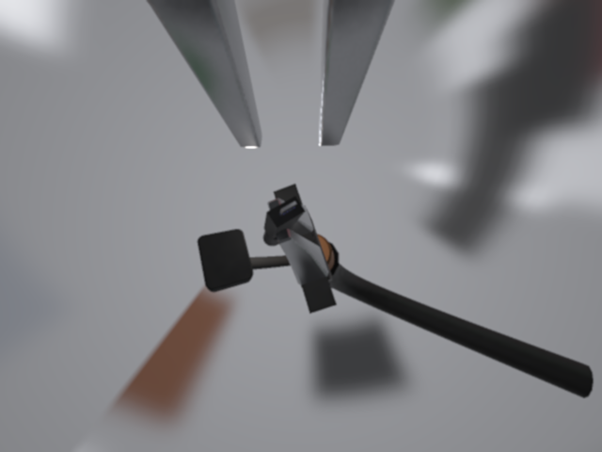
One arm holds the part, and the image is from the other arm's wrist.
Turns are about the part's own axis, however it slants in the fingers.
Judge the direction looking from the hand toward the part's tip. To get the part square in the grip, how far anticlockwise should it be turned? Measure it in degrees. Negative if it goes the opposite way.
18
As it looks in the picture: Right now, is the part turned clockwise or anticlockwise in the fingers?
anticlockwise
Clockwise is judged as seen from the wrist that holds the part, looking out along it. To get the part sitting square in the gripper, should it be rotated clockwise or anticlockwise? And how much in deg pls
anticlockwise, 18°
